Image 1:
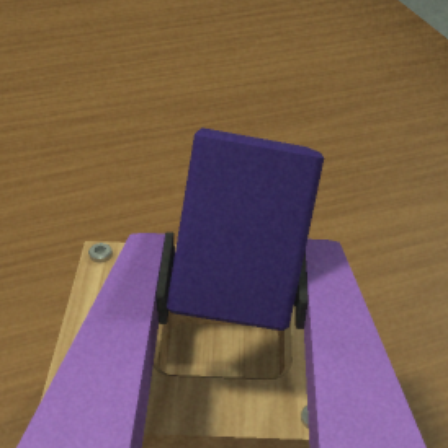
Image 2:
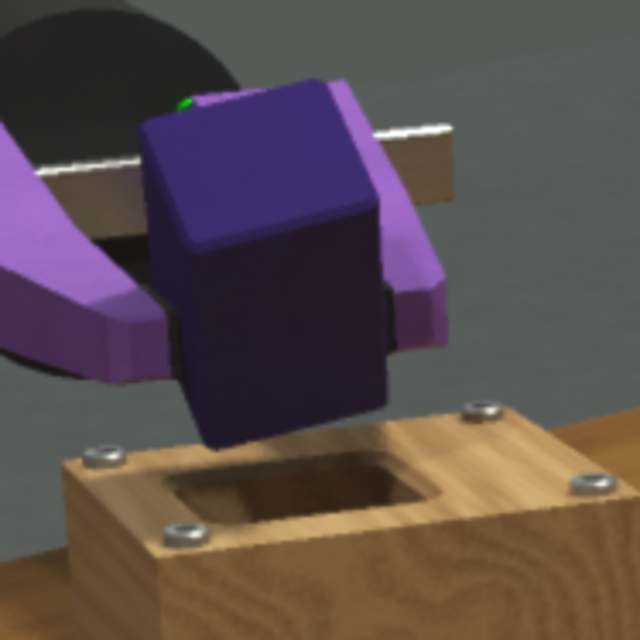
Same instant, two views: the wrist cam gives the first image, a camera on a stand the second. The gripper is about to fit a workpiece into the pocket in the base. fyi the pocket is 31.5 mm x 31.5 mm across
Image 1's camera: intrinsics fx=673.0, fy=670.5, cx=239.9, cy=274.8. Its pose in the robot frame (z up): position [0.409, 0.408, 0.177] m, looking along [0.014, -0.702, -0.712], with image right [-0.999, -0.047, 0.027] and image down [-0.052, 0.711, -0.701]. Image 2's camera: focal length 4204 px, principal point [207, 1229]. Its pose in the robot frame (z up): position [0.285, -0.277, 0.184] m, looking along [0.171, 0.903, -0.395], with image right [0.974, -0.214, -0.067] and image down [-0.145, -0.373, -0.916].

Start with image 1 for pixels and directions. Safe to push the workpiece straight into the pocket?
No. Tilt the workpiece's back end 9 degrees left and 32 degrees toward the camera, pivoting on its bottom. Shift the workpiece 0.0078 m away from the camera. Then push it straight in.
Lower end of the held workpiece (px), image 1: [226, 305]
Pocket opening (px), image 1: [223, 322]
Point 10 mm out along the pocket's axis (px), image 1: [223, 296]
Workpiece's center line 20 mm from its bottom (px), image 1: [242, 222]
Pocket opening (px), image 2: [300, 486]
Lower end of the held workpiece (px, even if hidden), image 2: [273, 369]
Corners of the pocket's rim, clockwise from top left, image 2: [166, 476], [377, 450], [439, 497], [218, 524]
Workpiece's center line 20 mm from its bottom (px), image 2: [264, 264]
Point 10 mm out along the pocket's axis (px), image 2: [296, 416]
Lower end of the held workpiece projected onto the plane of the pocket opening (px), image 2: [279, 476]
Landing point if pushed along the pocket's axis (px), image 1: [226, 346]
